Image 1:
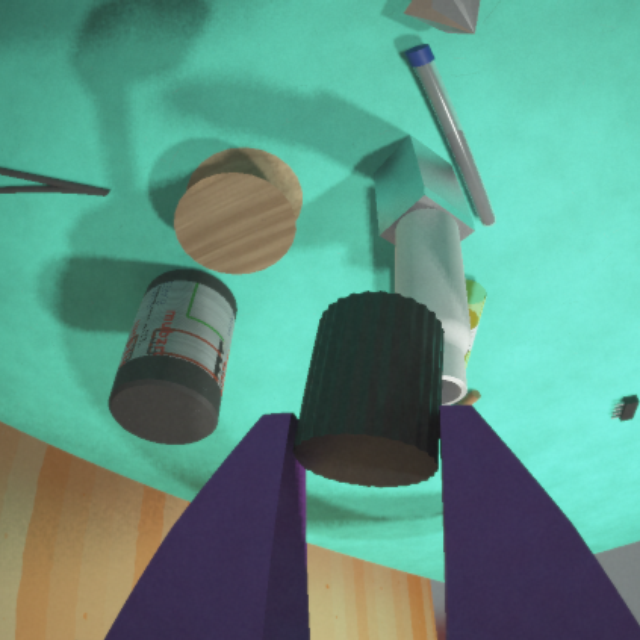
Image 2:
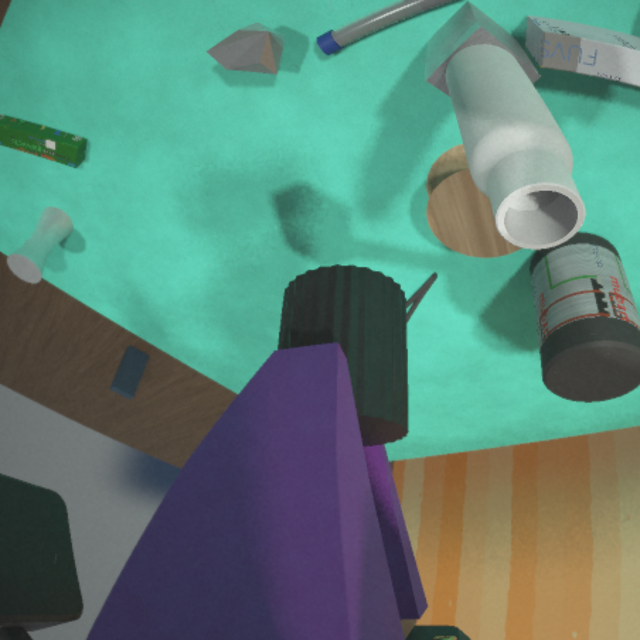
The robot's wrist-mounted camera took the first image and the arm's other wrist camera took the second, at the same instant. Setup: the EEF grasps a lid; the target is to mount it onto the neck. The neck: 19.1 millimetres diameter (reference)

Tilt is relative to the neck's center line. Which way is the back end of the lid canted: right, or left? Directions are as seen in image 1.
It's canted left.

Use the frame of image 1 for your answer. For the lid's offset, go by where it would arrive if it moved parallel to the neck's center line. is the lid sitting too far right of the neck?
no

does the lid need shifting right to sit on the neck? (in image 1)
yes

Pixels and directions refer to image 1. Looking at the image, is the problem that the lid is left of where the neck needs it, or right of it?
It's left of it.

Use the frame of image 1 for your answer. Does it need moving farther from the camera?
Yes.
